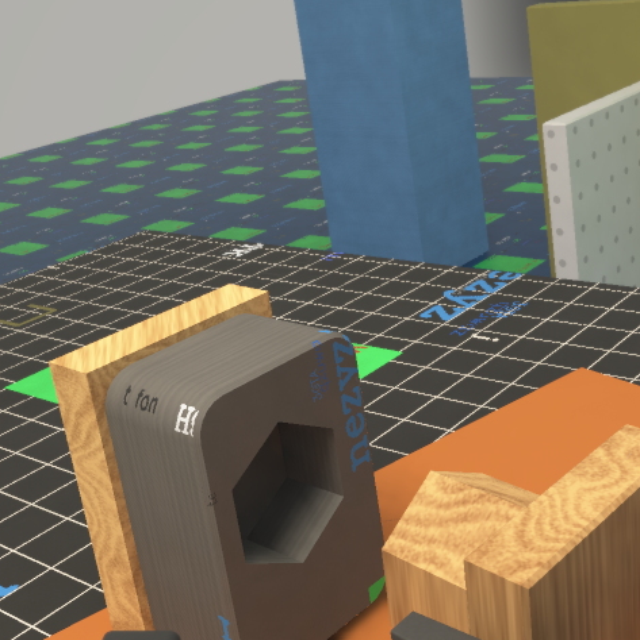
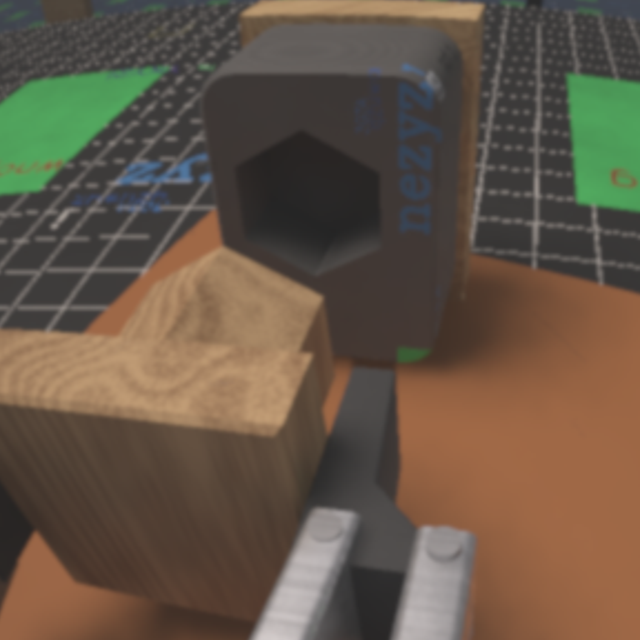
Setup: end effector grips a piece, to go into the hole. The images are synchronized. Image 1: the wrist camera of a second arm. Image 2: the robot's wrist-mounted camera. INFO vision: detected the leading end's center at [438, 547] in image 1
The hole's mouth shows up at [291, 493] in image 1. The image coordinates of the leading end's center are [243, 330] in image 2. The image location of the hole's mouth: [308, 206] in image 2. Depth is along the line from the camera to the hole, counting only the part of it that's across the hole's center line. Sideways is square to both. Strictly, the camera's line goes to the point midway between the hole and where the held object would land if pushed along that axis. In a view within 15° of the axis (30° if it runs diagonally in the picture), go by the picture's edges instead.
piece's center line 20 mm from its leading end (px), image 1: [508, 579]
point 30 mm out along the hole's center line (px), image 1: [378, 524]
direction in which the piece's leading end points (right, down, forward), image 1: [-0.75, -0.16, 0.64]
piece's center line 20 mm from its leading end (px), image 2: [205, 405]
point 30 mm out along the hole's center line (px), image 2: [267, 275]
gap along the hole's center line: 47.4 mm
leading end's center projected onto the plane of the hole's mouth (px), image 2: [312, 210]
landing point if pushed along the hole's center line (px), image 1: [294, 495]
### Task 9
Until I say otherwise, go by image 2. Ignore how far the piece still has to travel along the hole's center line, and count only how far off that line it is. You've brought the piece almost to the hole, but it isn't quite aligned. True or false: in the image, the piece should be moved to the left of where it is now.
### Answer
True
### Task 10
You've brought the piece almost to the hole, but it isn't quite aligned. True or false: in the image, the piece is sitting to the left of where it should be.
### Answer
False
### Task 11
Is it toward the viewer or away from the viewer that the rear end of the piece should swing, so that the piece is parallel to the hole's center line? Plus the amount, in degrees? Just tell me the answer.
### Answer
4° toward
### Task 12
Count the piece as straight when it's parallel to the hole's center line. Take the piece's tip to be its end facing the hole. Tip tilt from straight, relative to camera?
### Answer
4° toward the camera.
